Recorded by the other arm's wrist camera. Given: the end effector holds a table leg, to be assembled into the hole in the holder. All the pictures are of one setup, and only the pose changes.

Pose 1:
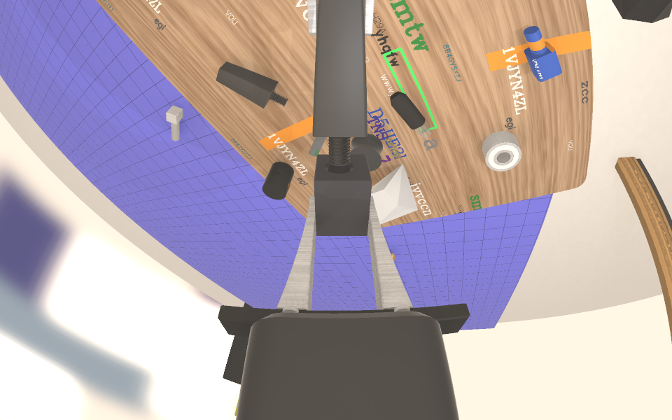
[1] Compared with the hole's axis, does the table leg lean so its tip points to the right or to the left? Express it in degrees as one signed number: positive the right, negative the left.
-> 0
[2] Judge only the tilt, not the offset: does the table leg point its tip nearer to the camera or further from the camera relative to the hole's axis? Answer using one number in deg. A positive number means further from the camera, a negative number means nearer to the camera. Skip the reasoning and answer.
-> 0
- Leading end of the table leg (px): [339, 161]
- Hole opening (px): [339, 166]
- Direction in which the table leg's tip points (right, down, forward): [0.00, 0.82, 0.58]
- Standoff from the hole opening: 2.6 mm

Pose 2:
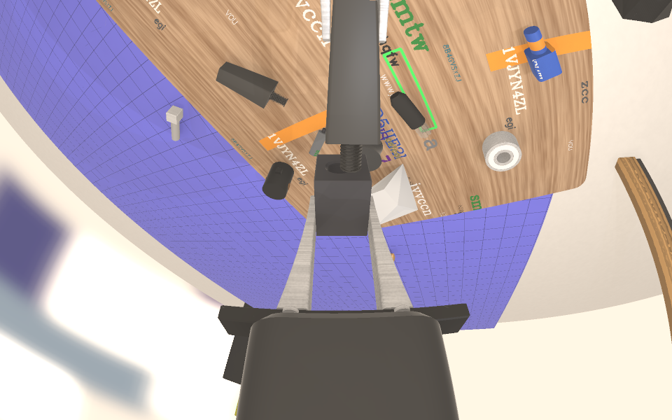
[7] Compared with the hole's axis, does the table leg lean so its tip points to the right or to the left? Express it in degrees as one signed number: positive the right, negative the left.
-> 0
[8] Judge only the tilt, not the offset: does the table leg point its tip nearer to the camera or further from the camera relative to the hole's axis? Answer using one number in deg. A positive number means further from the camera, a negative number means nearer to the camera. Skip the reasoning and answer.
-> 0
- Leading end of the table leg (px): [350, 168]
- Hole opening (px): [339, 166]
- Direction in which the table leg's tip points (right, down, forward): [0.00, 0.82, 0.57]
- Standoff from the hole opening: 0.2 mm
